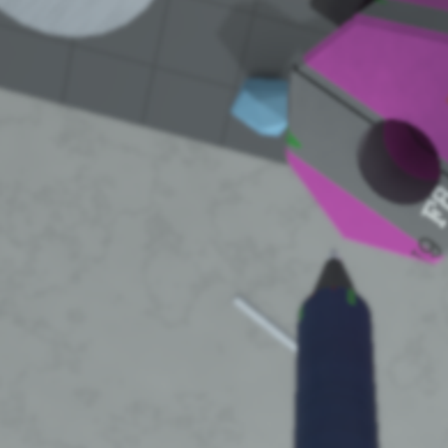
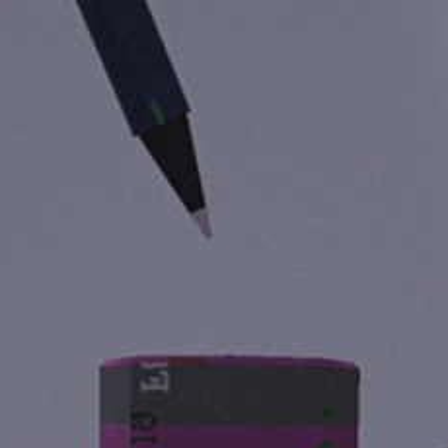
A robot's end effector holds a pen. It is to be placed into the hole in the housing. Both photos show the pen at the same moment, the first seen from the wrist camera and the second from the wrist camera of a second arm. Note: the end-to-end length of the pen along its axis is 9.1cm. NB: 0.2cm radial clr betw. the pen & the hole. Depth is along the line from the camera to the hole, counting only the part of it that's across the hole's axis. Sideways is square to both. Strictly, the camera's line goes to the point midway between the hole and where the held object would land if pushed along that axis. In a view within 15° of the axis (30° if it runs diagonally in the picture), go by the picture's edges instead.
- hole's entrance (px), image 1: [398, 162]
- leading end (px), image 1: [333, 251]
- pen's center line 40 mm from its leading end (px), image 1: [336, 422]
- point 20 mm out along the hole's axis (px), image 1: [337, 219]
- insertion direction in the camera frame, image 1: [0.45, -0.41, 0.80]
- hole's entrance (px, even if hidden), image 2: [217, 361]
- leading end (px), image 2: [209, 238]
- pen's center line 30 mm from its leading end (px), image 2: [128, 43]
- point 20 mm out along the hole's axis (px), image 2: [218, 225]
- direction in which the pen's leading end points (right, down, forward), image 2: [0.39, 0.87, 0.29]
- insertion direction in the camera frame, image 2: [-0.01, 0.99, 0.11]
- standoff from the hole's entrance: 19.0 mm
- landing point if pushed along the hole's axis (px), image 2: [208, 363]
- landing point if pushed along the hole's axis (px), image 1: [390, 195]
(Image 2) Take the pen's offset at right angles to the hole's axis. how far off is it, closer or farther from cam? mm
farther, 5.4 mm
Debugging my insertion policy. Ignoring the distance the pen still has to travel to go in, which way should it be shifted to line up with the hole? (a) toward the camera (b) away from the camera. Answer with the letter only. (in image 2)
a
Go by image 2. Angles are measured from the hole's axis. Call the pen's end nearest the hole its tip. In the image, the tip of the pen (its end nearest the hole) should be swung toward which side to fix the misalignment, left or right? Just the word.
left
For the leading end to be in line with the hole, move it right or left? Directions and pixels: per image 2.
right
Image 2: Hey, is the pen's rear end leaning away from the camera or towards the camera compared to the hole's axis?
towards
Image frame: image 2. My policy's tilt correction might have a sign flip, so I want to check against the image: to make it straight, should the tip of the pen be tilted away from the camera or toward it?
The tip should be tilted toward the camera.
